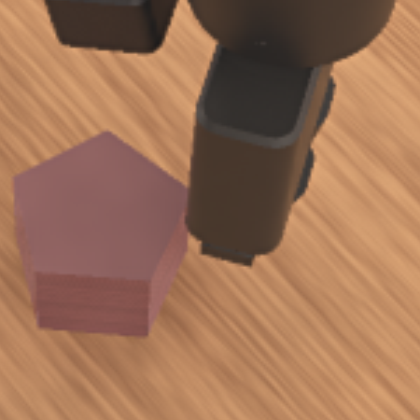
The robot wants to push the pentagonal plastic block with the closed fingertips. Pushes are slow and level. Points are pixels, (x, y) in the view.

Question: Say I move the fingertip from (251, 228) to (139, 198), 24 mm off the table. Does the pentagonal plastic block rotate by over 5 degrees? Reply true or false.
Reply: true
